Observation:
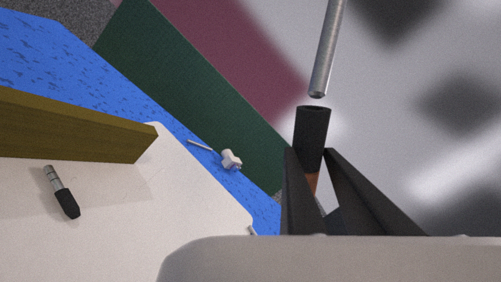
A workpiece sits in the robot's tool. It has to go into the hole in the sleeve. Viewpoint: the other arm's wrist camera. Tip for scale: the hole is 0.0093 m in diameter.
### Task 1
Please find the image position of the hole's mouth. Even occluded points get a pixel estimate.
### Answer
[313, 108]

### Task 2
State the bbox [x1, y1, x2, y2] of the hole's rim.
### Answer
[304, 106, 323, 110]

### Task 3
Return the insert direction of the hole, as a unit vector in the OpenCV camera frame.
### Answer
[-0.02, 0.92, 0.38]

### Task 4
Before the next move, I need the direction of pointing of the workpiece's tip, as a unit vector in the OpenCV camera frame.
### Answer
[-0.22, 0.97, -0.01]

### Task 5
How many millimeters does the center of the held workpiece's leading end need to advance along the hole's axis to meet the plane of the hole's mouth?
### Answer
5 mm

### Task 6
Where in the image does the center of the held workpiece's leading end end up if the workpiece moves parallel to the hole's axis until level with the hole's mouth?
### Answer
[313, 107]

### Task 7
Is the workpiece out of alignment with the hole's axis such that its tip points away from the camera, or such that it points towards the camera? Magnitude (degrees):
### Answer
towards, 25°

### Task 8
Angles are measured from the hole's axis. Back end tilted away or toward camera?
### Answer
away

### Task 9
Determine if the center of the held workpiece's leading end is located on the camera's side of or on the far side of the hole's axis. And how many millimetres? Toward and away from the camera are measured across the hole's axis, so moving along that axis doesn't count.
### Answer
Can't tell exactly from this view: probably between 6 mm to the camera's side and 6 mm to the far side. A closer look or another angle would help.

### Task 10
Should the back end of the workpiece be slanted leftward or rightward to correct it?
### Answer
It should be slanted leftward.

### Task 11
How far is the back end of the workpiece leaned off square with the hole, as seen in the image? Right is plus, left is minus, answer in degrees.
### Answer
4°
